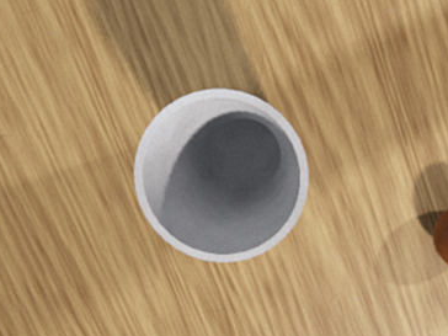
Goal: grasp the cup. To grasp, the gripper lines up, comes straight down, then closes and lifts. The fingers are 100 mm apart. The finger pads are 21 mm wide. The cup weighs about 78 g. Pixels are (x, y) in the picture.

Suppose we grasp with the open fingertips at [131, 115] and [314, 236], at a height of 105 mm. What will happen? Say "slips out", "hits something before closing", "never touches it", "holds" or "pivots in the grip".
holds
